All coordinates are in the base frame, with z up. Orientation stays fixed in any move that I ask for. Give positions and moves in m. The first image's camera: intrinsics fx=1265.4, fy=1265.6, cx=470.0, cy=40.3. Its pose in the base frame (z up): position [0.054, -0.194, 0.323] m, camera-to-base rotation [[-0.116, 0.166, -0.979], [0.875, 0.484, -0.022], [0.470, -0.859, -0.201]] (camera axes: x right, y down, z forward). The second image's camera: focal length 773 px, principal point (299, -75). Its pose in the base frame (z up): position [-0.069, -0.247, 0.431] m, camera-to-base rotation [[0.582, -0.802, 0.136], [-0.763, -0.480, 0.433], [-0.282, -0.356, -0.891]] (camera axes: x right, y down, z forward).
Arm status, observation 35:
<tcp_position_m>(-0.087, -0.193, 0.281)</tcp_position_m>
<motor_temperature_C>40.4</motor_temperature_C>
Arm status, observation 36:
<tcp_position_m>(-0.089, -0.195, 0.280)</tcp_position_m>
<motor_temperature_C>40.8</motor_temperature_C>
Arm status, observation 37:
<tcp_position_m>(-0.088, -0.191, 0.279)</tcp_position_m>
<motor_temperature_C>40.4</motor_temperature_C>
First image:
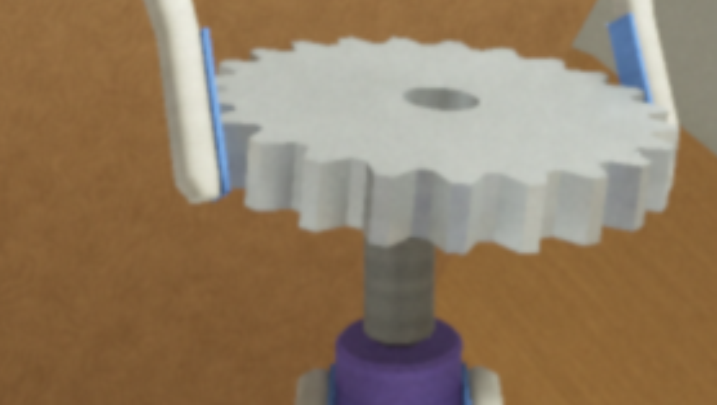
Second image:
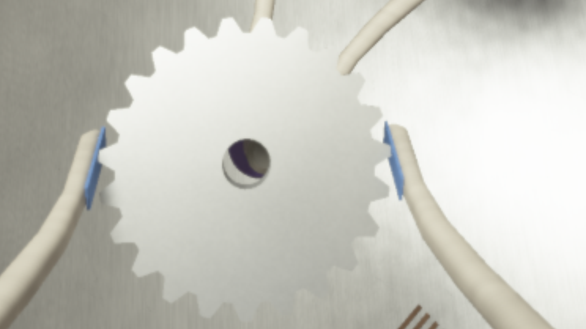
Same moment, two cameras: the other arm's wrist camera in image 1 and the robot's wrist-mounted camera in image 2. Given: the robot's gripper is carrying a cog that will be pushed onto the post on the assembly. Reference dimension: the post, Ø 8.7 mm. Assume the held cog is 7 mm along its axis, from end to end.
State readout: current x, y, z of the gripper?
(-0.088, -0.191, 0.279)
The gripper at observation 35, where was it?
(-0.087, -0.193, 0.281)
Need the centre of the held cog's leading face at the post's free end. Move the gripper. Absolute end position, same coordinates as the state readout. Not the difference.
(-0.086, -0.191, 0.271)
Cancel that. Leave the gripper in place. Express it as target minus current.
(0.000, 0.000, 0.000)
